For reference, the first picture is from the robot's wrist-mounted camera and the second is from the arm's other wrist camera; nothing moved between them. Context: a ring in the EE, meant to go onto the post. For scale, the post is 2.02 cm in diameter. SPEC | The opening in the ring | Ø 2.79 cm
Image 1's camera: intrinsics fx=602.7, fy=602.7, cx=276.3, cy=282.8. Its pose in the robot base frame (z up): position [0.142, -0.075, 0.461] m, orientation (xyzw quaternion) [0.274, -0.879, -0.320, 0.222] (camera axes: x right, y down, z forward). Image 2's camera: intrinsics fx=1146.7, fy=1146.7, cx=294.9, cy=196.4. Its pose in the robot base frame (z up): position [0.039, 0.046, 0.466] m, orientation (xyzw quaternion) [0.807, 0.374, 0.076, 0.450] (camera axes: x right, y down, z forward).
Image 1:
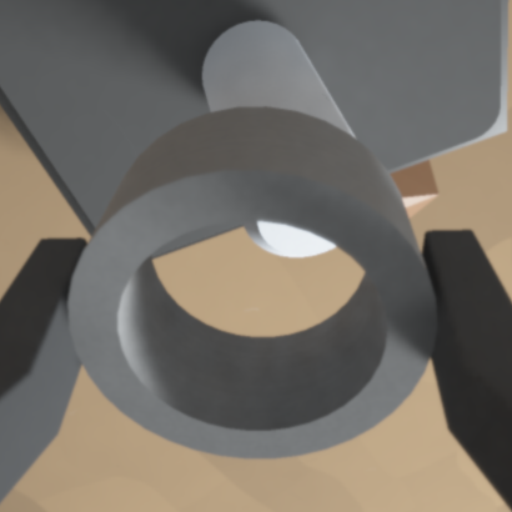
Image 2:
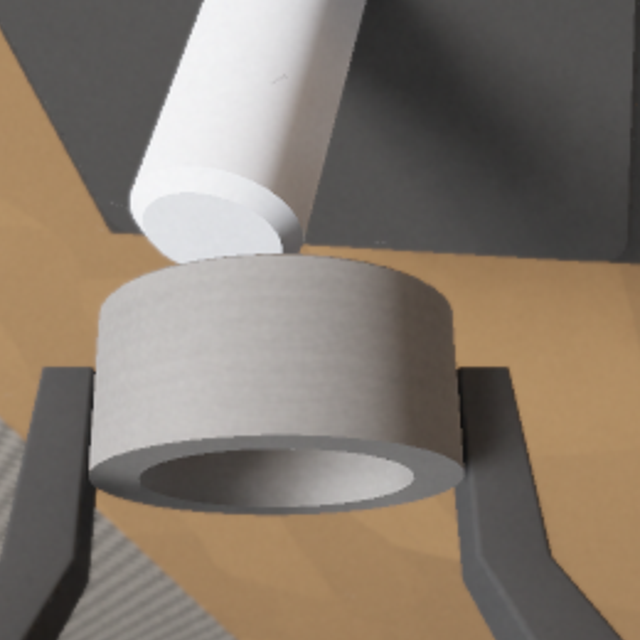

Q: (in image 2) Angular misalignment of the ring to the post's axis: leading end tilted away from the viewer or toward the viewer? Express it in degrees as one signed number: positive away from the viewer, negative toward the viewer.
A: -9

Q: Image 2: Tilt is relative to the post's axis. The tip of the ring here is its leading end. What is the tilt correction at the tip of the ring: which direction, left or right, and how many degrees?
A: Right, 14°
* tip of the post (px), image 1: (313, 211)
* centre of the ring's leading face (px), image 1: (259, 252)
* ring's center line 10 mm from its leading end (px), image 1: (255, 298)
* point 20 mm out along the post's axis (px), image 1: (358, 314)
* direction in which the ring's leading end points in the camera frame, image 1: [0.02, -0.57, 0.82]
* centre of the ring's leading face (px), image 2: (276, 320)
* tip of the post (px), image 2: (211, 237)
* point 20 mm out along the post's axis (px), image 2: (161, 394)
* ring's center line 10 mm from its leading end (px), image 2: (276, 411)
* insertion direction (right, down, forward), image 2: [0.21, -0.78, 0.58]
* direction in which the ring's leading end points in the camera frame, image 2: [-0.01, -0.90, 0.43]
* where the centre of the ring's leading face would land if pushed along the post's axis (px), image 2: (292, 260)
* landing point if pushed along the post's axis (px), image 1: (248, 214)

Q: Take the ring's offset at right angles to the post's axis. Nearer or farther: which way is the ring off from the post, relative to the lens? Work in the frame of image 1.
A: Nearer

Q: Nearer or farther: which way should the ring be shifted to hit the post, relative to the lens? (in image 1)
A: Farther

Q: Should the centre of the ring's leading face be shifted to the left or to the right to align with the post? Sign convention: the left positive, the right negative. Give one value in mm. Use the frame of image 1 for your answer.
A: -8.7

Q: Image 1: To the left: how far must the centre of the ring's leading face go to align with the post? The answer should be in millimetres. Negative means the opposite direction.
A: -8.7
